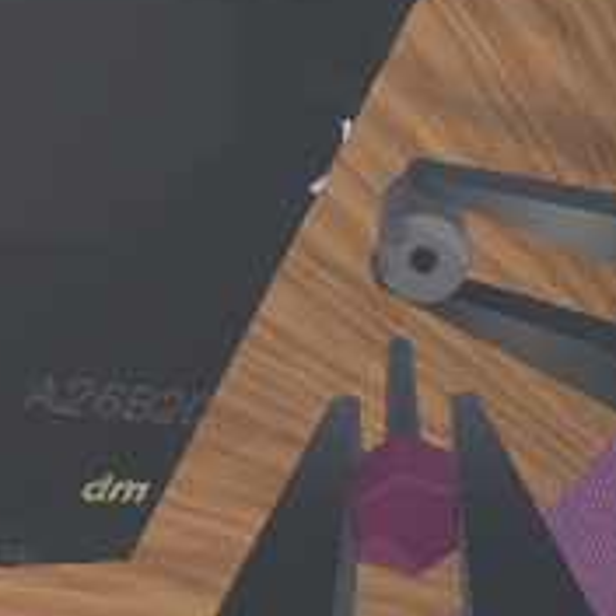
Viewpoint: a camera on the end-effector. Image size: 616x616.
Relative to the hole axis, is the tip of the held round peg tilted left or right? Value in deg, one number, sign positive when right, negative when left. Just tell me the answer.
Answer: -1.3
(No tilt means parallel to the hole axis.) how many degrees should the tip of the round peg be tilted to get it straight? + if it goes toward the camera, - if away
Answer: +5.5°
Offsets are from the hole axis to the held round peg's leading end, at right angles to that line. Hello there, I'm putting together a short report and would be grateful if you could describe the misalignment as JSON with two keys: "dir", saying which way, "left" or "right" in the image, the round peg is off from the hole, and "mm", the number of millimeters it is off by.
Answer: {"dir": "left", "mm": 4.4}
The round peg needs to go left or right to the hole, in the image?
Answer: Right
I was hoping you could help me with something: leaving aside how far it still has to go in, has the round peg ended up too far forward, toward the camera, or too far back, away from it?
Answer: back
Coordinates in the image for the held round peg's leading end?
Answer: (399,350)
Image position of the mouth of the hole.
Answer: (423,260)
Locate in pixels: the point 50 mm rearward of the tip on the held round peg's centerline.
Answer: (406,506)
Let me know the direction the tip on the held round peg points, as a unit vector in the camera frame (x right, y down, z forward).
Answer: [-0.07, -0.45, 0.89]
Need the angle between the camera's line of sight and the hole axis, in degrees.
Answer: 20.6 deg
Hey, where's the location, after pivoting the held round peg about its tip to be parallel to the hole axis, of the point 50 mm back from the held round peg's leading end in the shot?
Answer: (397,540)
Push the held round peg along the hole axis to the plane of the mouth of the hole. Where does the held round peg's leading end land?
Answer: (400,296)
